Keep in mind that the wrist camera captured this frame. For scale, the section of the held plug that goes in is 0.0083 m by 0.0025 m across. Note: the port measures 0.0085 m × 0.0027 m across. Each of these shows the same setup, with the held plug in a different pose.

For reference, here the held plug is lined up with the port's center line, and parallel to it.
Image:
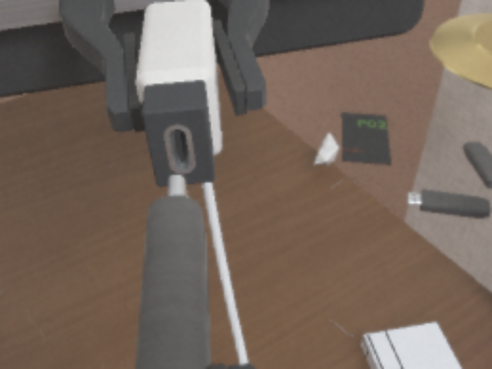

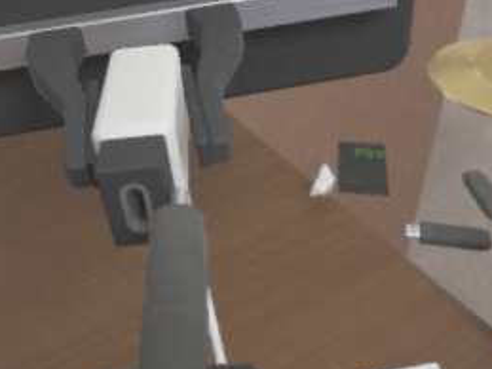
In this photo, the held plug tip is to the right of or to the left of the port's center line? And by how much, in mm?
6.5 mm right

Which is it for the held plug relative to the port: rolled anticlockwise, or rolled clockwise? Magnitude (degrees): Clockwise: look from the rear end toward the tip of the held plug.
4 deg clockwise

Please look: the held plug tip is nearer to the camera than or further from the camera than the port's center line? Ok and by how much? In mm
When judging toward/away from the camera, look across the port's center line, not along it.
1.3 mm nearer

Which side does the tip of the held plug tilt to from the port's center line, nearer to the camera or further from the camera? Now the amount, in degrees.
3 deg further
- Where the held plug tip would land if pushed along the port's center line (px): x=181, y=205
